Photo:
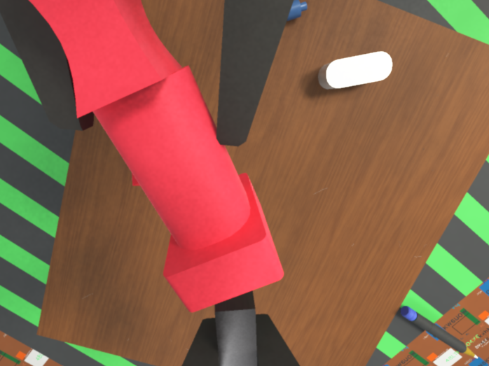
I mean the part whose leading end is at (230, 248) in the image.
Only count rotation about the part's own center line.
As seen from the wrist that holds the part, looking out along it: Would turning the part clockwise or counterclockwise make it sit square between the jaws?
clockwise
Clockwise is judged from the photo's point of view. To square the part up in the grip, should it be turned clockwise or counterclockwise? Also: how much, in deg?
8° clockwise
